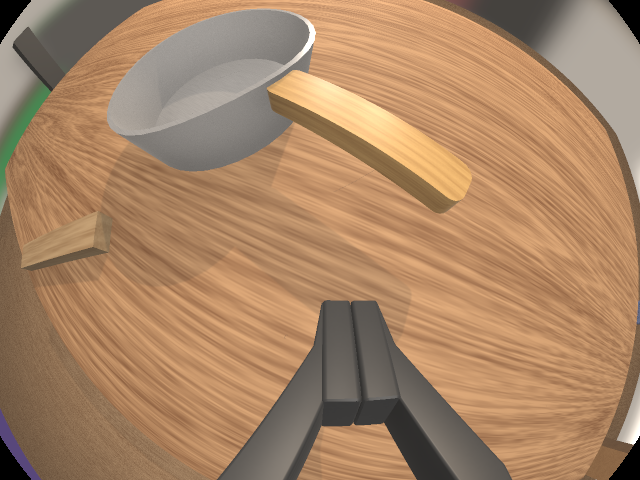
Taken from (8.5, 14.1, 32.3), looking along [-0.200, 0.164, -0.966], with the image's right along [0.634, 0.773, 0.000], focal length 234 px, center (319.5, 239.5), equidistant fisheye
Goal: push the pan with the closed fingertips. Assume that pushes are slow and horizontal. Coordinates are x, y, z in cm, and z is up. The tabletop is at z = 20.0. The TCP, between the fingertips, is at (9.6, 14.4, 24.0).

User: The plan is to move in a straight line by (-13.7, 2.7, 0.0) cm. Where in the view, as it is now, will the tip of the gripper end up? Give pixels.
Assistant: (225, 86)

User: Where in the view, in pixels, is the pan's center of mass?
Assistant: (219, 87)

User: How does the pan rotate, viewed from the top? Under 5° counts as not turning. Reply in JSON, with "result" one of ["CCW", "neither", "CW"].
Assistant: {"result": "neither"}

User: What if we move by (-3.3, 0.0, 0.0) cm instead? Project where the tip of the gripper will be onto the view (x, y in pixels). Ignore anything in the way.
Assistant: (290, 249)

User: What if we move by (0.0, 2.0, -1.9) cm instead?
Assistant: (377, 286)
